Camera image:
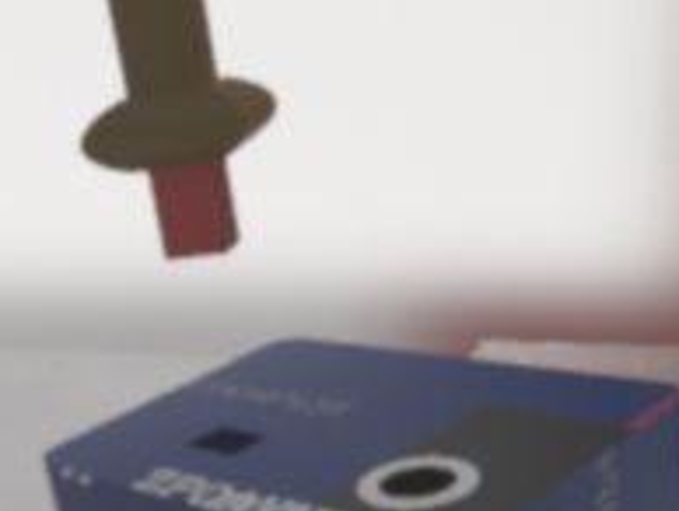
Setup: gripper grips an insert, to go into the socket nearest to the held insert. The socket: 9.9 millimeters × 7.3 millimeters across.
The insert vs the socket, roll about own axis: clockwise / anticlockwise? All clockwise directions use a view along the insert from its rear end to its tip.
Anticlockwise

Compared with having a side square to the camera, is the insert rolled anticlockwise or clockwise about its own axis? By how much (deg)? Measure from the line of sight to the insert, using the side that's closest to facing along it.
Clockwise, 21 degrees
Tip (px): x=203, y=251
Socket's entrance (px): x=226, y=441
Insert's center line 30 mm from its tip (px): x=159, y=18
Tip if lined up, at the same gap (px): x=190, y=253
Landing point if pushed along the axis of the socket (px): x=238, y=439
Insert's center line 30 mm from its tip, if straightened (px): x=159, y=18
